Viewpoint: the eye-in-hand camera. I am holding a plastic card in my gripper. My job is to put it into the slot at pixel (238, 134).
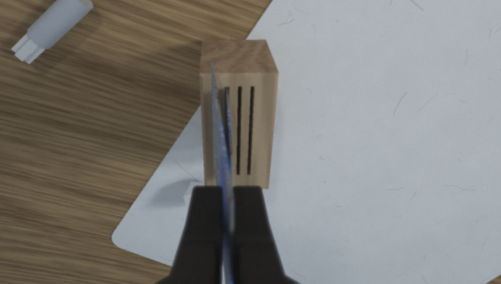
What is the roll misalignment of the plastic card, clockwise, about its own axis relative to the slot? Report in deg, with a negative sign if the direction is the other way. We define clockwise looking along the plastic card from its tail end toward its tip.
0
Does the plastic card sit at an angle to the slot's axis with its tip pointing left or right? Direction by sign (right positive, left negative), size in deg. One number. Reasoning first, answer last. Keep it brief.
Tip at (213, 116)
50 mm back along its center line: (221, 185)
If it were straight, that would be at (213, 188)
The difference has a component of 8.4 px right
At about 2.84 px/mm, that's 8.4 / 2.84 = 3.0 mm
Its tail end leans asin(3.0 / 50) = 3° that way, so its tip points left
Answer: -3
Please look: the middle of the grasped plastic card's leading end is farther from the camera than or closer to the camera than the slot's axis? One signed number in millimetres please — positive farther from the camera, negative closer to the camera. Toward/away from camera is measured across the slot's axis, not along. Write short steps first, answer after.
Tip at (213, 116), slot at (238, 134)
Gap along the axis ≈ 7.4 mm
Pushed straight in, it lands at (213, 108)
Its miss has a component of 27.6 px closer to the camera
Scale that way ≈ 1.68 px/mm
Offset = 27.6 / 1.68 = 16.4 mm
Answer: -16.4
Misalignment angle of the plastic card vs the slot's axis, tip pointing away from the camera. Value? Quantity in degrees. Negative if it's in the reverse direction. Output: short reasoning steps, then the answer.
If it were straight, the plastic card would be seen about 31° from end-on
It's seen about 29° from end-on
Its tail end leans 31 - 29 = 2° closer to the camera, so its tip points farther from the camera
Answer: 2
